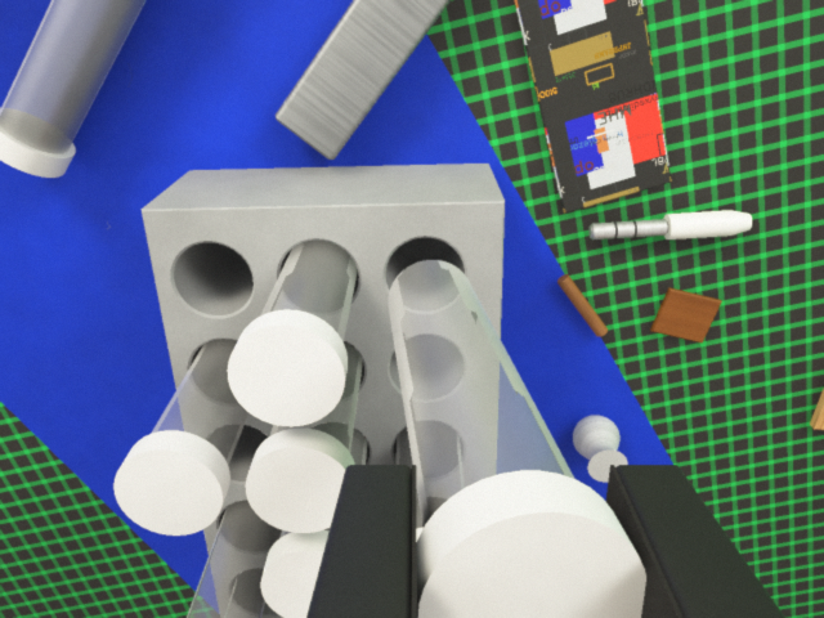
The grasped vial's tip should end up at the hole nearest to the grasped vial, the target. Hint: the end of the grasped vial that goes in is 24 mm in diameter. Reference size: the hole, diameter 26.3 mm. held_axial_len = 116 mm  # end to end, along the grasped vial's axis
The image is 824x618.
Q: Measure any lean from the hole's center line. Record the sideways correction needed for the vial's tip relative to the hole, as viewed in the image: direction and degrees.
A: Right, 5°

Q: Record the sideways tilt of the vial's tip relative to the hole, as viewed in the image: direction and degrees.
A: Left, 5°

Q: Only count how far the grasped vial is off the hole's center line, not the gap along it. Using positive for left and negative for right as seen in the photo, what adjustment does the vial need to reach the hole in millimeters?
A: +1.3 mm

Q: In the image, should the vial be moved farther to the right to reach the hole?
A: No

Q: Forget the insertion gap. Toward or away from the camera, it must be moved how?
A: Away from the camera

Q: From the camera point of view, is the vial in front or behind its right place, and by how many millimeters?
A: In front, 6.7 mm

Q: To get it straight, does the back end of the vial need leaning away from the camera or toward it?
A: Away from the camera

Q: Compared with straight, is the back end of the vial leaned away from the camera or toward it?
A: Toward the camera

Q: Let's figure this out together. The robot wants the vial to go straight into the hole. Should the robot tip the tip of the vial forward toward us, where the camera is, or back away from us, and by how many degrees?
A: Forward toward us, 4 degrees.
